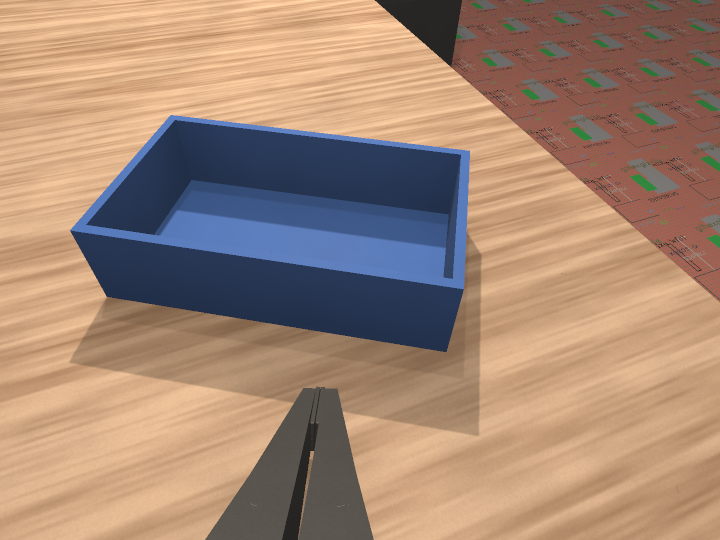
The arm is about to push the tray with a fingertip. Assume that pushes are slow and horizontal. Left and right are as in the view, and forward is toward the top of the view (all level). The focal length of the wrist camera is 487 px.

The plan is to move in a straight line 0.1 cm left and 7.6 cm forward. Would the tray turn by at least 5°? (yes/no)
yes
